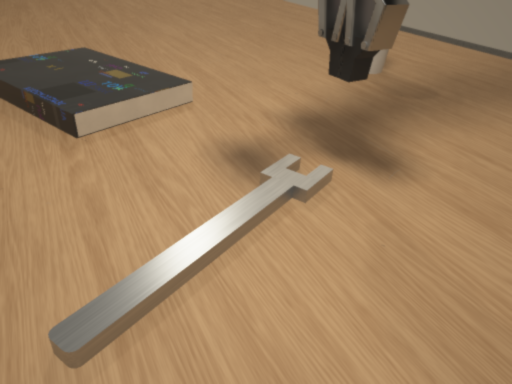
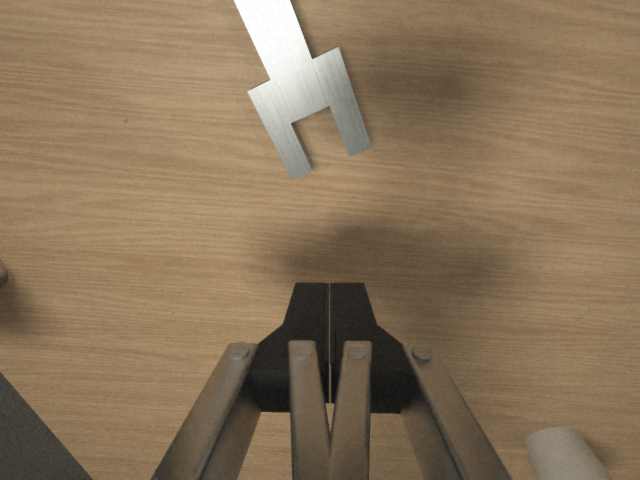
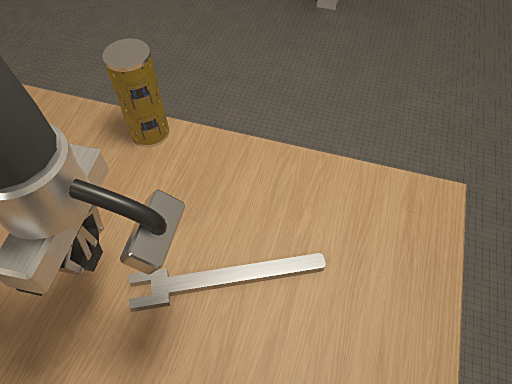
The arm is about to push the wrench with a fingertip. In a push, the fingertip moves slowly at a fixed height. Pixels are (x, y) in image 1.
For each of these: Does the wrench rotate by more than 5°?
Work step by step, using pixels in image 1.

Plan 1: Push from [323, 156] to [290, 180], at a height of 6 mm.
Center of mass: [233, 223]
The line of the push goes through the center of mass.
That leaves almost no lever to turn it.
Answer: No
